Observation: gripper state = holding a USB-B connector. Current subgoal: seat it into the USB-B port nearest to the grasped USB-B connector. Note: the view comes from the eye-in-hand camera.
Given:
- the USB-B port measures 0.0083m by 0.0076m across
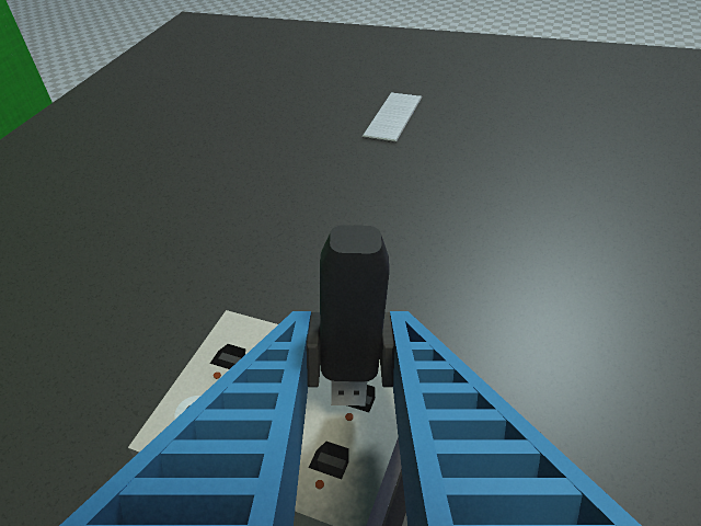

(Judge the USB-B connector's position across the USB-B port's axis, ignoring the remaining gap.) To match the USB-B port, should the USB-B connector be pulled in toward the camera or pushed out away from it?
Pushed out

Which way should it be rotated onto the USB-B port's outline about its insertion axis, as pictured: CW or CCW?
CW

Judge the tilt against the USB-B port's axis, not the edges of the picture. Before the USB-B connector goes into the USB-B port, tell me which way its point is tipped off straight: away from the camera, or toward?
Away

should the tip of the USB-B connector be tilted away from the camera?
no

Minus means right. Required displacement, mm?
-2.6 mm

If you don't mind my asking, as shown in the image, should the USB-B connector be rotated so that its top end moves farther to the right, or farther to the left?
Its top end should move 5° farther to the left.
